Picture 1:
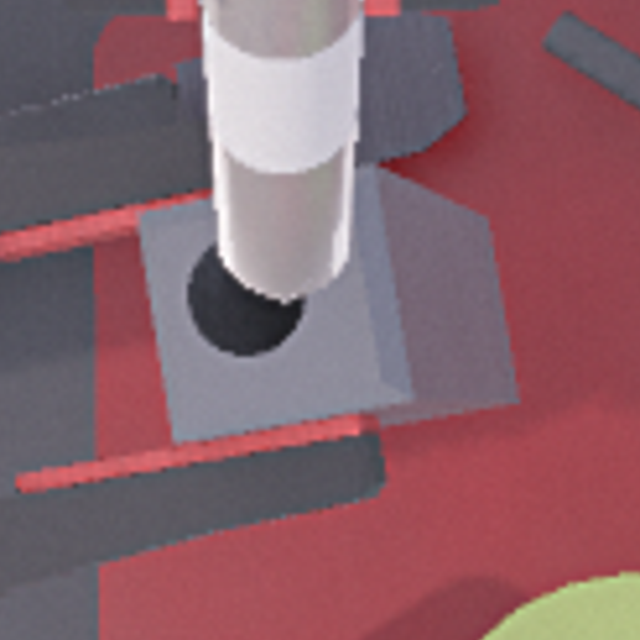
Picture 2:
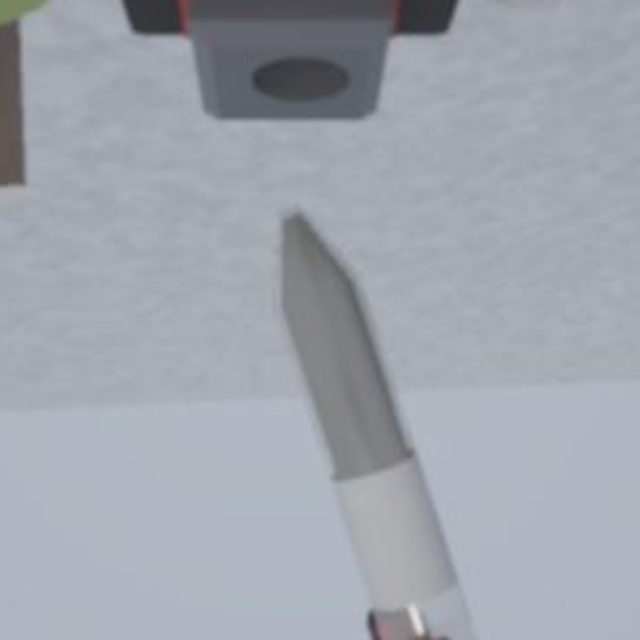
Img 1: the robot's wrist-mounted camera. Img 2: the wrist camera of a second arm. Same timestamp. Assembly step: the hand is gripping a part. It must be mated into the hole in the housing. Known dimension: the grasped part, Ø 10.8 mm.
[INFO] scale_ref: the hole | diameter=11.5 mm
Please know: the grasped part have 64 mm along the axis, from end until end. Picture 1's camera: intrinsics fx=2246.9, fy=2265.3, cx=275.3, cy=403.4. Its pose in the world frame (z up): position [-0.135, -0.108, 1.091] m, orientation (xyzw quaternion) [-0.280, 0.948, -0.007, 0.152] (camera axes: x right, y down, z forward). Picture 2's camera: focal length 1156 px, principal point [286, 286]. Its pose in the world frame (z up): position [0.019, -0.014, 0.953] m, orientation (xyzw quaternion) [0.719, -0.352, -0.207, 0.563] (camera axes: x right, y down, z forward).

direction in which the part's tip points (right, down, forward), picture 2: [-0.31, -0.95, -0.04]
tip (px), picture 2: [289, 210]
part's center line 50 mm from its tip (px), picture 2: [419, 607]
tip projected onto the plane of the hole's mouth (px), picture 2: [289, 106]
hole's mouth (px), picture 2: [300, 80]
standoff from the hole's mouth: 13.3 mm
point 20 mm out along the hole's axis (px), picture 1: [181, 282]

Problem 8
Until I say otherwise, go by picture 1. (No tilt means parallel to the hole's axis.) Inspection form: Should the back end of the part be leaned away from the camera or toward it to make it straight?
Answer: The back end should be leaned 10° away from the camera.

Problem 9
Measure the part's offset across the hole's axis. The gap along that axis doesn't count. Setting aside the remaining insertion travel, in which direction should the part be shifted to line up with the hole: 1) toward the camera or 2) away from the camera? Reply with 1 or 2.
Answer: 2

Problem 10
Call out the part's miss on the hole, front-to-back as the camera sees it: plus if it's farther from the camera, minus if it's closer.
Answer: -7.2 mm
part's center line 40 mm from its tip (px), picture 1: [282, 49]
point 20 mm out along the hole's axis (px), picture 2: [301, 245]
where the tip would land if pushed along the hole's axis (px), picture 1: [322, 294]

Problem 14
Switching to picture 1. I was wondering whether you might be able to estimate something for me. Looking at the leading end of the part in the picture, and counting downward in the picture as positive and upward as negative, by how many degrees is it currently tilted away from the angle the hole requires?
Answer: +23°
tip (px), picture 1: [285, 286]
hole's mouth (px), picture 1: [246, 294]
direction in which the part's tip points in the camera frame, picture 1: [0.01, 0.36, 0.93]
